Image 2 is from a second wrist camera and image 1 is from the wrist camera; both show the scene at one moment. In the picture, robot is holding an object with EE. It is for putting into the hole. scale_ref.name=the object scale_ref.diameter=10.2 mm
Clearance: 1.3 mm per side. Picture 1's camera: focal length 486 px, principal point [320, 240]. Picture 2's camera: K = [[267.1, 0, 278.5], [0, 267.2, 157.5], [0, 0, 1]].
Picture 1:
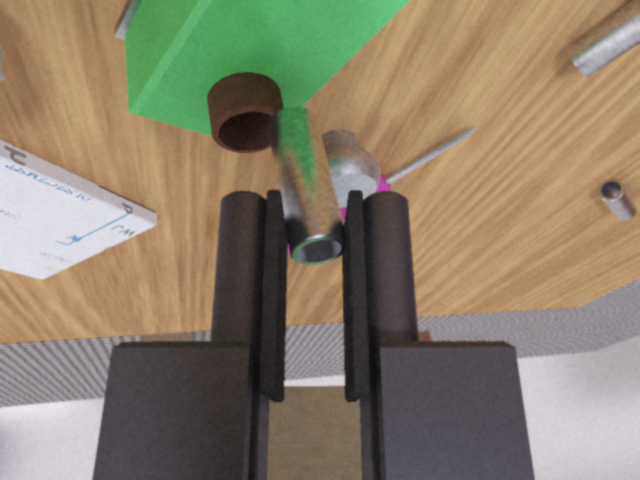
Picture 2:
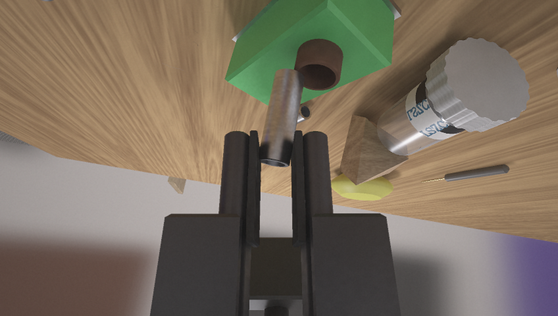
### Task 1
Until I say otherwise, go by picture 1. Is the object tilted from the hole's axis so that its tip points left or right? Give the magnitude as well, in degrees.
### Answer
0°
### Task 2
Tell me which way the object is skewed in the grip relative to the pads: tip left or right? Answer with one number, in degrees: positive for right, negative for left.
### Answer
-10
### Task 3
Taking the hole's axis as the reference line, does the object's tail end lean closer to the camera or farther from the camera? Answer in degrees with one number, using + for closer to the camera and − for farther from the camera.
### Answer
+7
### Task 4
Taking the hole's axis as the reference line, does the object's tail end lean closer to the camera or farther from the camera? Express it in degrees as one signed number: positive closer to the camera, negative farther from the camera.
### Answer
+7
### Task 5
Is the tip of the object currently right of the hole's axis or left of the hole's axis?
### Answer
Right
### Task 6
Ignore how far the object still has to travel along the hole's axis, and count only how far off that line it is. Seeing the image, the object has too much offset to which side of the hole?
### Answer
The right
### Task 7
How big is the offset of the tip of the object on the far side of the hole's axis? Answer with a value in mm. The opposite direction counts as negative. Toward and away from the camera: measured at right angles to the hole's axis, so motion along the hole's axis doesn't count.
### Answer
-1
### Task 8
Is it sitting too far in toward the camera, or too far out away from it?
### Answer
Too far in toward the camera
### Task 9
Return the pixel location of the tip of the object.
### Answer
[292, 125]
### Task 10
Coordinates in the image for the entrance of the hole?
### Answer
[250, 132]
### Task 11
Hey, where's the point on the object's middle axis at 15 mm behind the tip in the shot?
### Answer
[305, 183]
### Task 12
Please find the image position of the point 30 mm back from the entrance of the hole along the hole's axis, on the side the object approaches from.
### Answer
[273, 268]
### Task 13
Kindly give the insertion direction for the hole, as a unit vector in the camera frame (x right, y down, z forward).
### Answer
[-0.19, -0.90, 0.39]
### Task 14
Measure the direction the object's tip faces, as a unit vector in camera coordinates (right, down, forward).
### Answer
[-0.18, -0.85, 0.50]
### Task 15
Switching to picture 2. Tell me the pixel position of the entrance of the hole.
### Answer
[316, 77]
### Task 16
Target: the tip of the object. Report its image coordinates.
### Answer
[289, 77]
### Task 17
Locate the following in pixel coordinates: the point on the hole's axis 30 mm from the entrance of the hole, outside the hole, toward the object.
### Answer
[301, 162]
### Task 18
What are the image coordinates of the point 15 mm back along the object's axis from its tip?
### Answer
[281, 119]
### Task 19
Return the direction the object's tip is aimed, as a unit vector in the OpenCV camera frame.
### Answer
[0.18, -0.96, 0.21]
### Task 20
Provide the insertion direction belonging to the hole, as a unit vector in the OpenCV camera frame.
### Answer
[0.19, -0.93, 0.33]
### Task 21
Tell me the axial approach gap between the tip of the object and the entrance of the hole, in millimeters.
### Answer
1
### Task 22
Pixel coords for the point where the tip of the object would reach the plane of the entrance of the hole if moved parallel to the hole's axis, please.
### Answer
[290, 75]
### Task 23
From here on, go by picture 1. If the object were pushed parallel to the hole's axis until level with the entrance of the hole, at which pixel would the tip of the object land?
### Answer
[292, 122]
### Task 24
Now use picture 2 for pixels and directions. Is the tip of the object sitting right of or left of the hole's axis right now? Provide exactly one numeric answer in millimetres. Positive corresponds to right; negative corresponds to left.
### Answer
-9
